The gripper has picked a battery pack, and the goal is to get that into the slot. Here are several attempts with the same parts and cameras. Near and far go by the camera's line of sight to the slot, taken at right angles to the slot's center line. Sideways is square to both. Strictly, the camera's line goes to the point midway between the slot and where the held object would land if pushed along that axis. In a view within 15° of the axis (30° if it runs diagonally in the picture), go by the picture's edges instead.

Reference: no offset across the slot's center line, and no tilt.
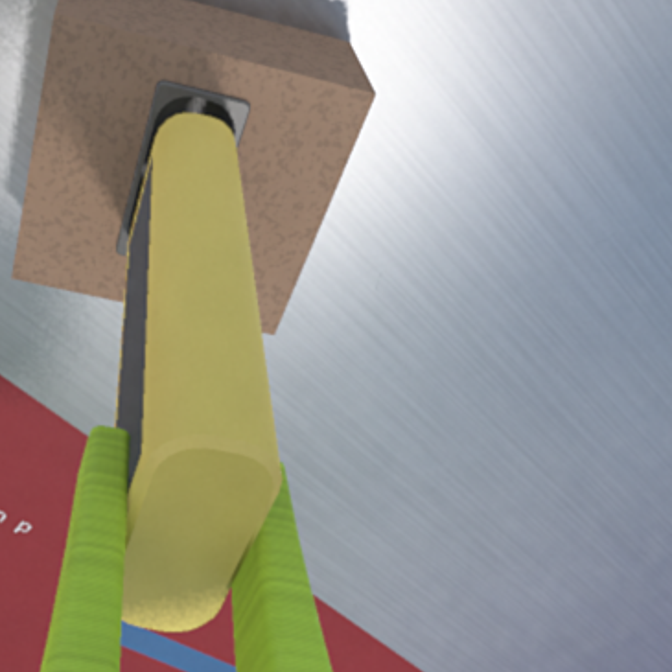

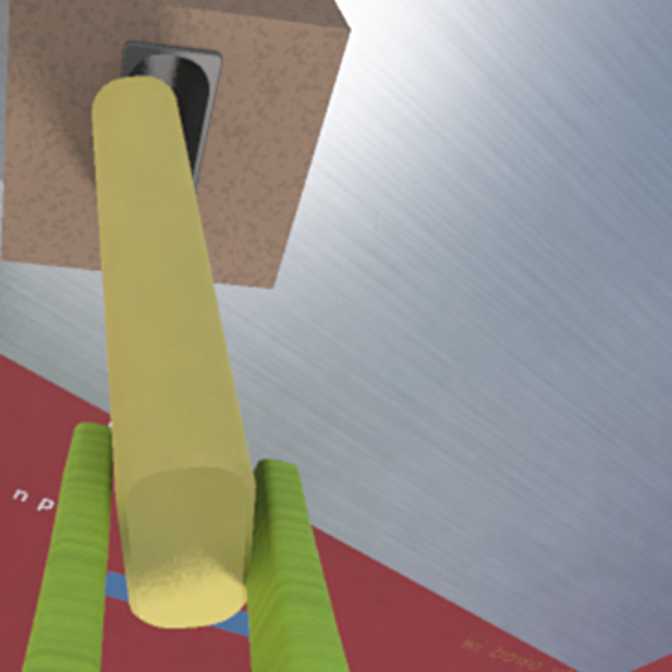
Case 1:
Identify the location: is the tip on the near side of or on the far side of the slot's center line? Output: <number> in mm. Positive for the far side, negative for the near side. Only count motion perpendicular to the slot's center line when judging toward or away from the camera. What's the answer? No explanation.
-0.7

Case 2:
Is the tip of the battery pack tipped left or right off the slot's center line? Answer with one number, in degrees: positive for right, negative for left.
-3

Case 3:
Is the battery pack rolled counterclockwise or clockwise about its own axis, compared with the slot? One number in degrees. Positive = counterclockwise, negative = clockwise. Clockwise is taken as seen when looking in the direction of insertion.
+12

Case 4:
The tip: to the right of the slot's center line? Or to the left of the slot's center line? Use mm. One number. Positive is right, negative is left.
-4.5

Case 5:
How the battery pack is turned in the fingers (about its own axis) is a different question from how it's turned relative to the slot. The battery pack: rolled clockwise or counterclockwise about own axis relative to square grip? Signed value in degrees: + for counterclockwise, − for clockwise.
+17

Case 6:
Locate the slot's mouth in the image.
(158, 146)

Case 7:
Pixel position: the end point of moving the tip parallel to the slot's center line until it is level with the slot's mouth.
(137, 145)

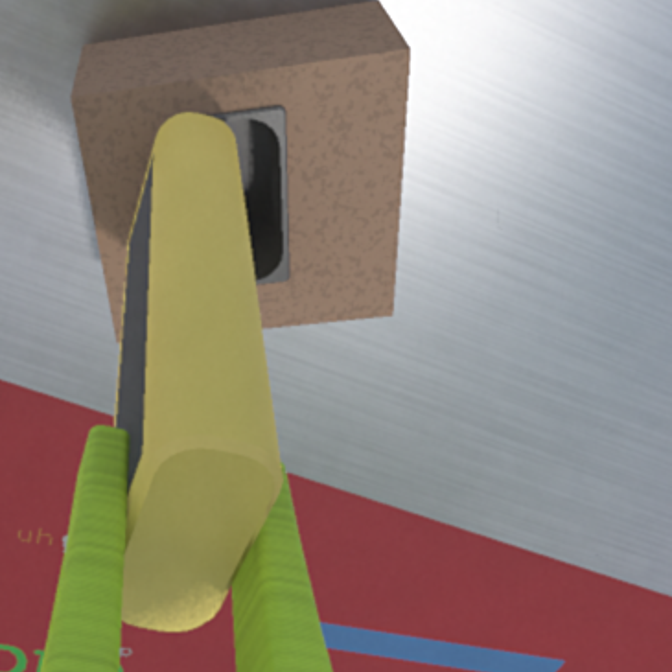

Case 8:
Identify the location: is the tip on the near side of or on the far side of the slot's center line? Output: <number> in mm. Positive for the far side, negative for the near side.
-4.8

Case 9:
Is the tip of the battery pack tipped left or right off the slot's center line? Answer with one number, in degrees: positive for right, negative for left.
0

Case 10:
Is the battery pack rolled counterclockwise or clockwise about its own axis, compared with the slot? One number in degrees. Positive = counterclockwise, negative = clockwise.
-22

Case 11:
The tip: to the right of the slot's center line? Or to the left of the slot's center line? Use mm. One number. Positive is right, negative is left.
-13.0

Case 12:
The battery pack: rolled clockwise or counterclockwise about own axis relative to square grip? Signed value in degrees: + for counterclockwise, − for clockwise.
-1

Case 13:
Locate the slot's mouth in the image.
(241, 206)

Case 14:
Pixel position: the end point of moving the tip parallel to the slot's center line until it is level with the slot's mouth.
(179, 192)

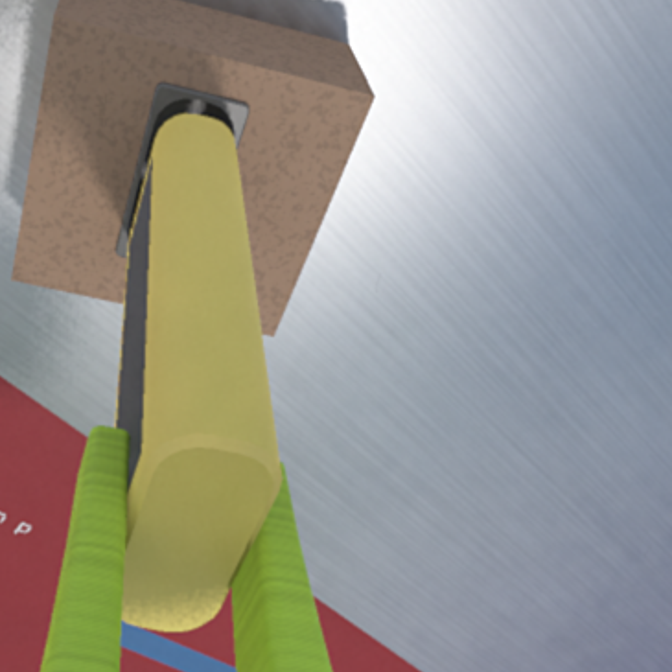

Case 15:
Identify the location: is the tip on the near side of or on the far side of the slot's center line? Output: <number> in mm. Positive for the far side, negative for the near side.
-0.3

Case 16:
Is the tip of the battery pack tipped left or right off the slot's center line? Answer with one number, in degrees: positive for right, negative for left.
0

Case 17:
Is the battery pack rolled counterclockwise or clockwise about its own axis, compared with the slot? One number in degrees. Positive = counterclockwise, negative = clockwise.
0

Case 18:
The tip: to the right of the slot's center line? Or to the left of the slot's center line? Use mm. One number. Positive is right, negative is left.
+0.1

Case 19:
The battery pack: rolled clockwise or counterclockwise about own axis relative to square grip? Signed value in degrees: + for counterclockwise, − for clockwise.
0

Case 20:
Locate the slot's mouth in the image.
(178, 186)

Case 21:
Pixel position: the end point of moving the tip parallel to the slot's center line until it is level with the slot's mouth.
(178, 185)

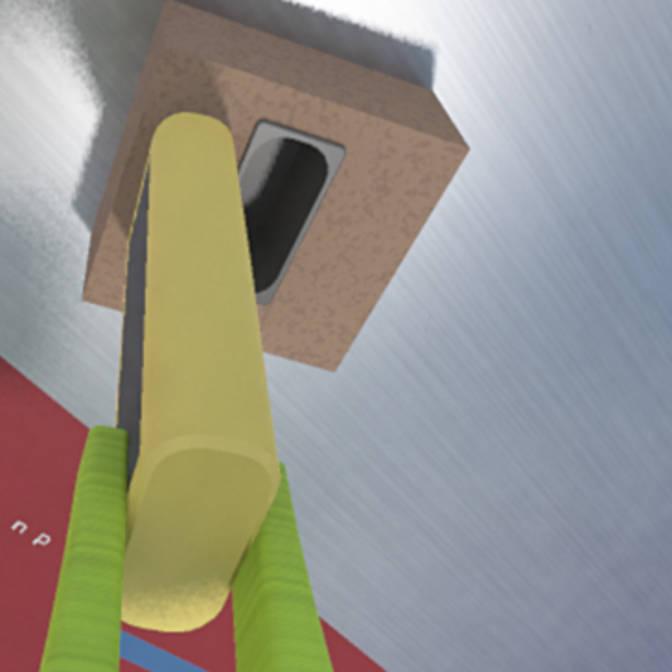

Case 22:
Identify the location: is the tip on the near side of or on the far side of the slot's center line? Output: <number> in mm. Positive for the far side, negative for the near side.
-9.6

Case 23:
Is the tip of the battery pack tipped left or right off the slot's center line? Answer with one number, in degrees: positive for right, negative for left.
0

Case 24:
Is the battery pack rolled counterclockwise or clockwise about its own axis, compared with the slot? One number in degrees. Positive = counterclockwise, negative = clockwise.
+5

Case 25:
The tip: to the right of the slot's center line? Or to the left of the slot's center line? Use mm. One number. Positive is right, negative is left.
-17.8

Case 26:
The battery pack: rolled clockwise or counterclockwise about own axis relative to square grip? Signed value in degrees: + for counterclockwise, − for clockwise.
+1

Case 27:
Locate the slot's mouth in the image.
(264, 221)

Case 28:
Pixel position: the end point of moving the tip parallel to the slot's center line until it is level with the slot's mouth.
(177, 191)

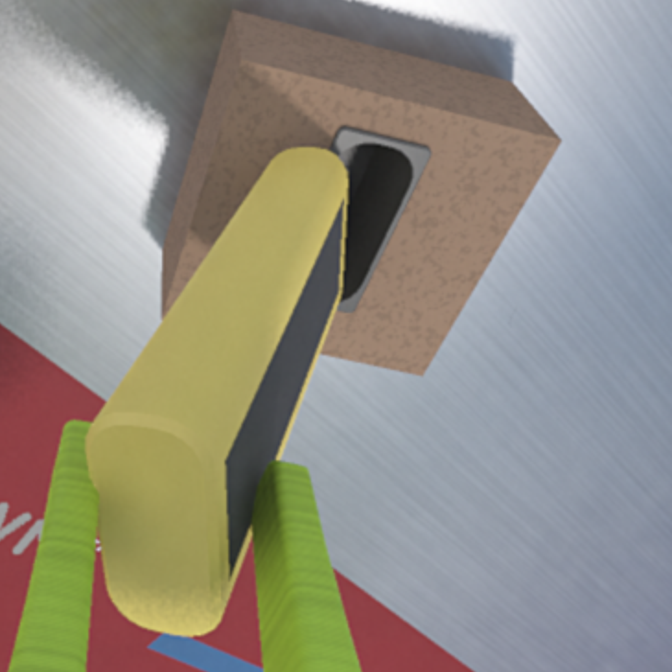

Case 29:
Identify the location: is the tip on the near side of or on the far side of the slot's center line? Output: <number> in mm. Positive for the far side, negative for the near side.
-4.0

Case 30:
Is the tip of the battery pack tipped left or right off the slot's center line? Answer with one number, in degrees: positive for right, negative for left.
+16

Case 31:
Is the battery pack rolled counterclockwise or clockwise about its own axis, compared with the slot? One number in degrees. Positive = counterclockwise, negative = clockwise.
+20

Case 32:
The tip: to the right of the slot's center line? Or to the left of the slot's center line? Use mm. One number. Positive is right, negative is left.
-8.5

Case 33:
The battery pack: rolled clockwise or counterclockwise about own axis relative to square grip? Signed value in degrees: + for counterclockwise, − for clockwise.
+20

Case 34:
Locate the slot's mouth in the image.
(347, 228)

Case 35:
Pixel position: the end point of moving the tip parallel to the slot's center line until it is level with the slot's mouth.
(303, 226)

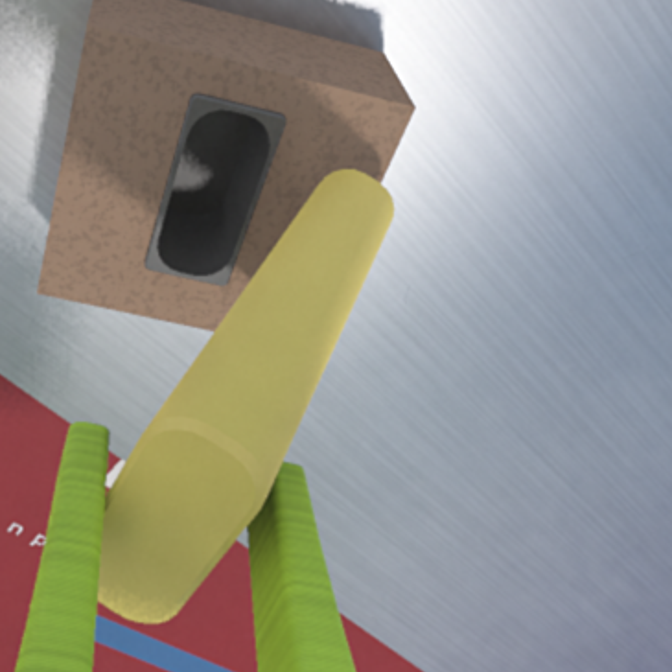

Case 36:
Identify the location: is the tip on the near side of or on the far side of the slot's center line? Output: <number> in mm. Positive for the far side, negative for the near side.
+14.2

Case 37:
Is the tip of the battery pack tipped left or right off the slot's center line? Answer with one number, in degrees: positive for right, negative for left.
+18

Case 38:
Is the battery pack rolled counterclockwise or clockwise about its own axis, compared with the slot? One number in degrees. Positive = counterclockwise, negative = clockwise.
-10

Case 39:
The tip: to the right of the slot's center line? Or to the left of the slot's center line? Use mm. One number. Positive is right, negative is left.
+21.0

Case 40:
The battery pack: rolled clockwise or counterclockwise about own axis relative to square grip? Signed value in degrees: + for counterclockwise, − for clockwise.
-10

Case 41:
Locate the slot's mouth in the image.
(210, 198)

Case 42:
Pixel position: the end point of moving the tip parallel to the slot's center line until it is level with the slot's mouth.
(319, 235)

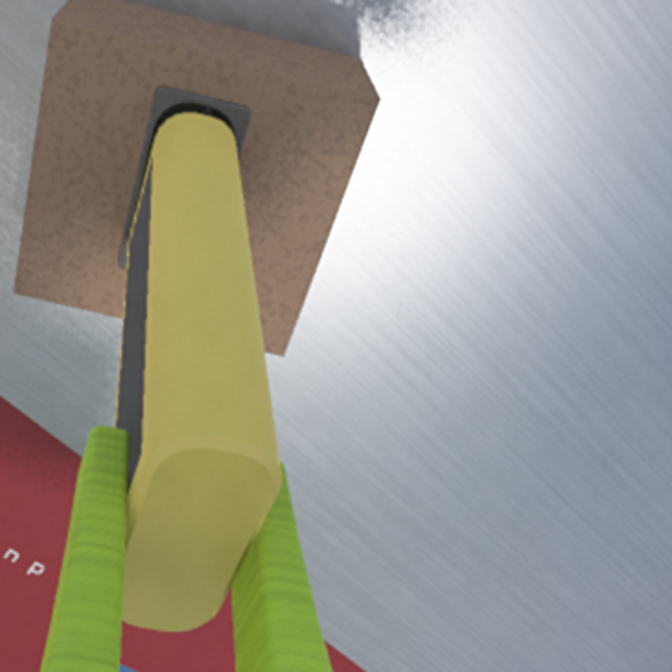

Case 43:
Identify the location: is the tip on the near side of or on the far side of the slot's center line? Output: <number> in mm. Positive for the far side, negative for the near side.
+0.3

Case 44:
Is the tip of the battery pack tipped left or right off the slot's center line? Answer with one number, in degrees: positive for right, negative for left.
-4

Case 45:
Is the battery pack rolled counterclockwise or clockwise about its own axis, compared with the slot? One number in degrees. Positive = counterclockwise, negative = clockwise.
-2

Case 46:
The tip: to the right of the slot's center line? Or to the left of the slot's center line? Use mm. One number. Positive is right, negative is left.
0.0

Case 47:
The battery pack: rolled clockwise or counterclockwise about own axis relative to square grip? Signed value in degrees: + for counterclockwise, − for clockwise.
0

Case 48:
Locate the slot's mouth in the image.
(180, 194)

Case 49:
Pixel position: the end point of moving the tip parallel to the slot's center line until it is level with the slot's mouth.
(179, 195)
